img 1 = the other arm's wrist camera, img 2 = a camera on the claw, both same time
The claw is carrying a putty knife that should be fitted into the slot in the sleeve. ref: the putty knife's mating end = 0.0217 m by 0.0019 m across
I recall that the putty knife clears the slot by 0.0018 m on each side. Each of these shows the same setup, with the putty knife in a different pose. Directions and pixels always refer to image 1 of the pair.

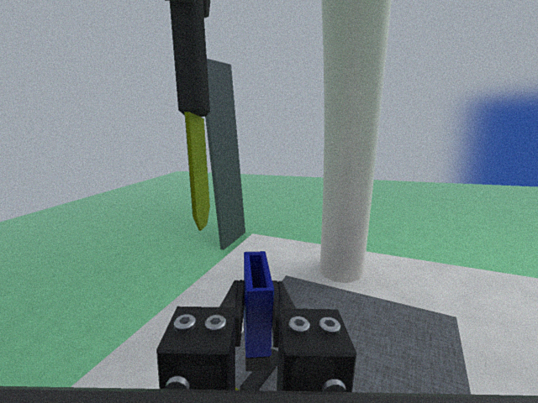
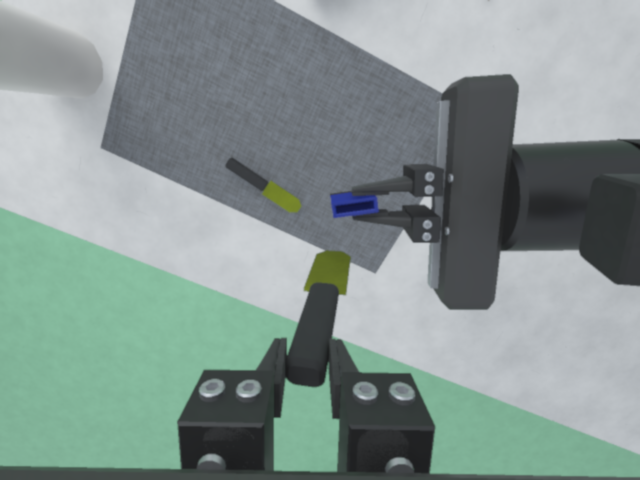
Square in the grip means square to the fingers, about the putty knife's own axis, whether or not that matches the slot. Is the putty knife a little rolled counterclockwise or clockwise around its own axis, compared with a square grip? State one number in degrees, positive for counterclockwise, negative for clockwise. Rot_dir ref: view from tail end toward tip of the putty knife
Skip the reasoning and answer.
0

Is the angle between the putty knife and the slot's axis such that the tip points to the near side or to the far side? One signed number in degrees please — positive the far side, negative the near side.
-8

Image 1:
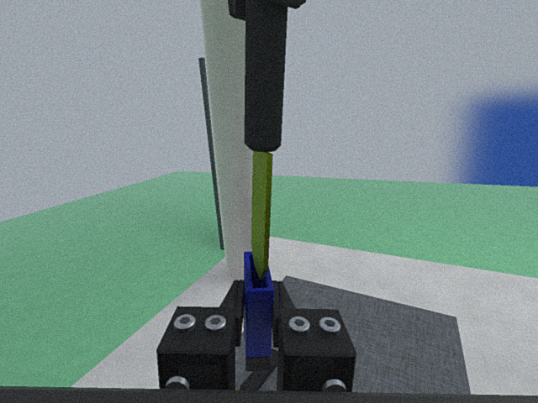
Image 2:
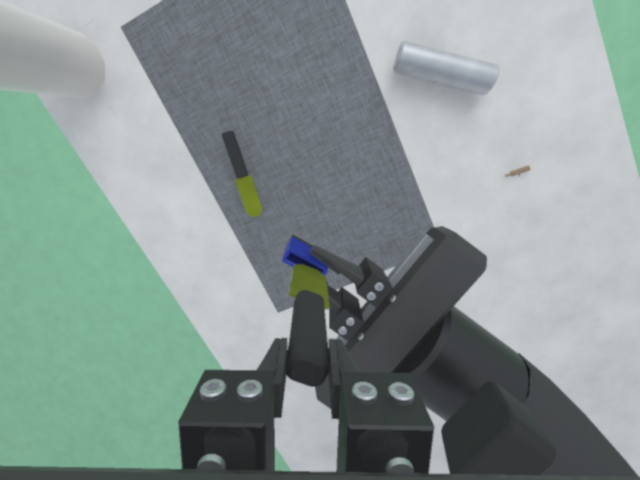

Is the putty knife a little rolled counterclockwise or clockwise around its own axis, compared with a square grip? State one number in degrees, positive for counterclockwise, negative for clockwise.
-21

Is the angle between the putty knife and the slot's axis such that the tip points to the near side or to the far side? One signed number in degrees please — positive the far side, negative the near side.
0

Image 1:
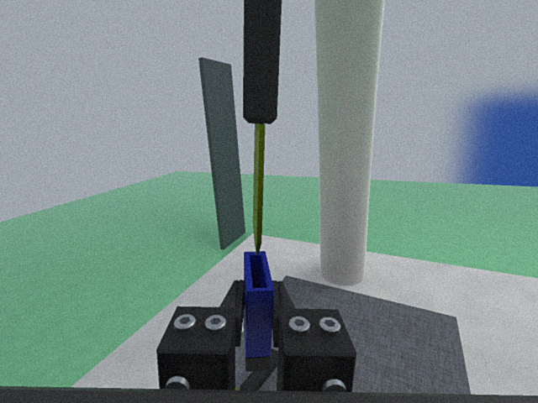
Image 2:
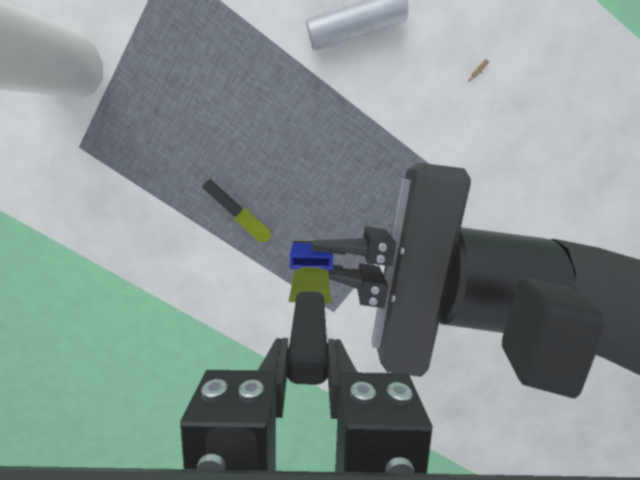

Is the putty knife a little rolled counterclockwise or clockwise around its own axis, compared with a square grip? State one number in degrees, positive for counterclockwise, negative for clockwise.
0

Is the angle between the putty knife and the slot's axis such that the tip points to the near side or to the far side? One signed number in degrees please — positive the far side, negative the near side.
-1

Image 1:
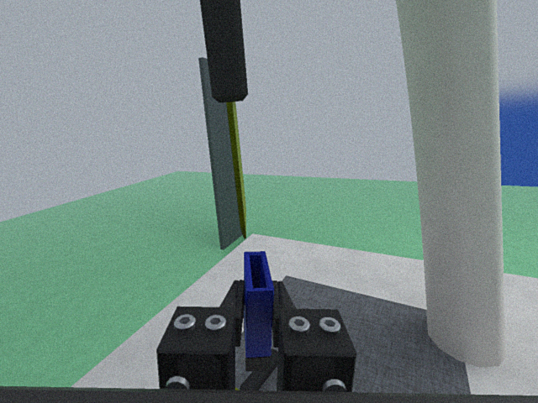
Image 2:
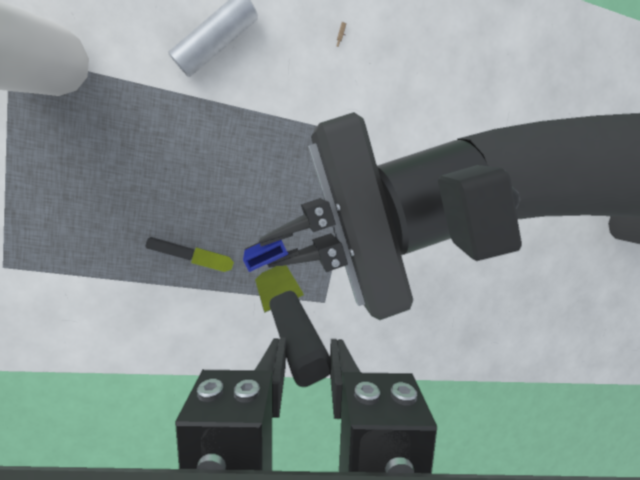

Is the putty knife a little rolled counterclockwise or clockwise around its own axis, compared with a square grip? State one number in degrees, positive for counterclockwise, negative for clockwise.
21

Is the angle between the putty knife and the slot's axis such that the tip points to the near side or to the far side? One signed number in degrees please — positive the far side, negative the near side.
4

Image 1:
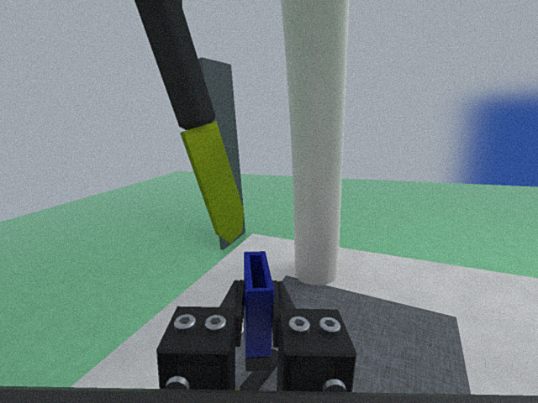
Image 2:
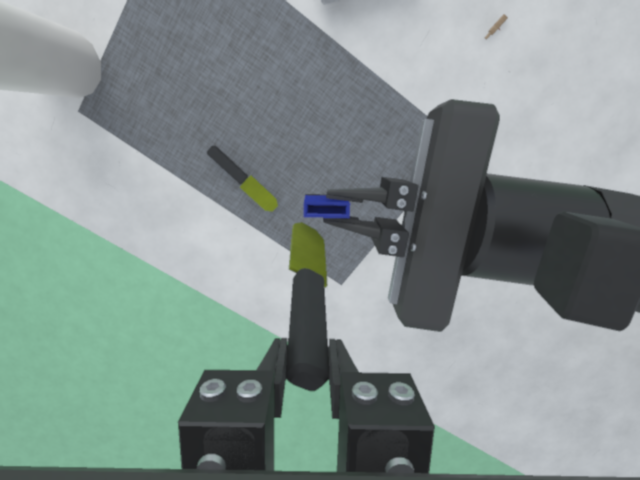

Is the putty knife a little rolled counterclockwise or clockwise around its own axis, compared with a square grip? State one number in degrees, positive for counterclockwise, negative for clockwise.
-31

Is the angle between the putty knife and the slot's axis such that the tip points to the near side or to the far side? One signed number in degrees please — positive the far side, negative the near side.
2
